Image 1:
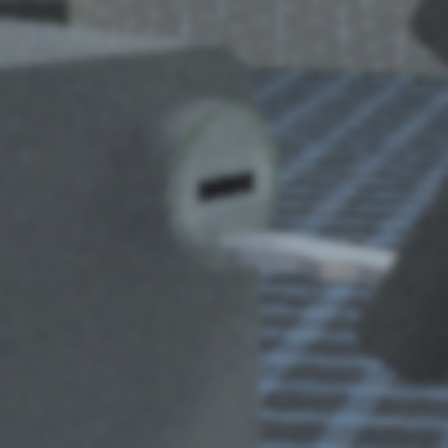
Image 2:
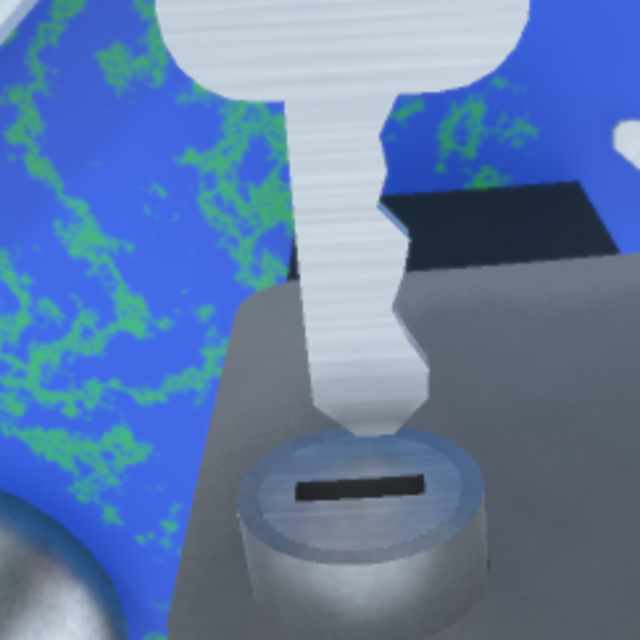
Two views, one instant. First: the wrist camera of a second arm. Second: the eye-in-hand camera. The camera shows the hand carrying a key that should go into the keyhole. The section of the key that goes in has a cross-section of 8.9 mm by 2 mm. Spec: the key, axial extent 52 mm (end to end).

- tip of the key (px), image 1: (227, 244)
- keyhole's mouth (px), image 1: (225, 186)
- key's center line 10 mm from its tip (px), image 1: (299, 256)
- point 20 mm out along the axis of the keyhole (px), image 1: (371, 209)
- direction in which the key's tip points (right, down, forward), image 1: [-0.84, -0.16, 0.52]
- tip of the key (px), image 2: (375, 428)
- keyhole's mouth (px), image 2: (359, 489)
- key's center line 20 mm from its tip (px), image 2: (355, 187)
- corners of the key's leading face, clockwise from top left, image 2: (358, 423), (392, 420), (393, 434), (358, 436)
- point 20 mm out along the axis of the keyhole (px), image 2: (335, 240)
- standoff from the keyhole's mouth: 1 mm
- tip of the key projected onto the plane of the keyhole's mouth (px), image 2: (376, 444)
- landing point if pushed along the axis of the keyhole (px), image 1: (217, 242)
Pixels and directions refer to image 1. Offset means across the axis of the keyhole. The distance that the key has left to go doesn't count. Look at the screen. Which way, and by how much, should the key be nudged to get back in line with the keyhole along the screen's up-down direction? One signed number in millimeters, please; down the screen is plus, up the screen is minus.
-6 mm
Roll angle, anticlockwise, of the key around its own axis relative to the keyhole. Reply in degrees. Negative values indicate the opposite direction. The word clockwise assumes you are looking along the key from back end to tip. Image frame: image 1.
0
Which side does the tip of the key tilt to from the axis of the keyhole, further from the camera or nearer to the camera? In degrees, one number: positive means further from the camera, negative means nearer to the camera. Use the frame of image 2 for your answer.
0
